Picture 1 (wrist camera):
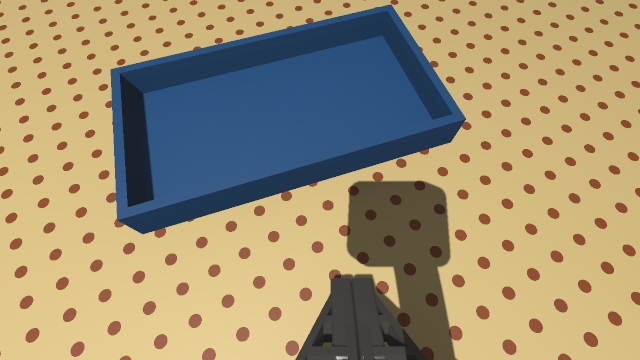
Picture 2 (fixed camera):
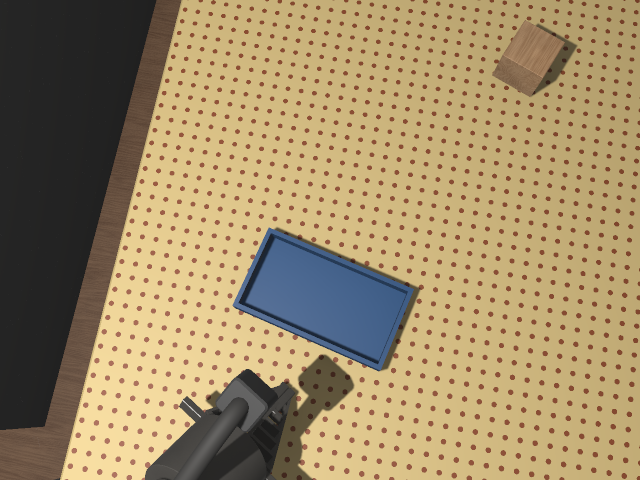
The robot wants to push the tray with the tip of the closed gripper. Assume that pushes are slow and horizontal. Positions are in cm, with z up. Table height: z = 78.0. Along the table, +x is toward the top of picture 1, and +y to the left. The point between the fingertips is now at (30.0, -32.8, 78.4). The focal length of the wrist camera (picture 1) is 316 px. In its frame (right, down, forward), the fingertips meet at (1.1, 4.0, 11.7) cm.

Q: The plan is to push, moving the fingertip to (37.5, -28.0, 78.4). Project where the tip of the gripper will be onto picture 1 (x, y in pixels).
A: (242, 123)

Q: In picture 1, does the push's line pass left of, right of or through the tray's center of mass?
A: Left of it

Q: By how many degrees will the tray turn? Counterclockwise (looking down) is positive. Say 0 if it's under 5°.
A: -25
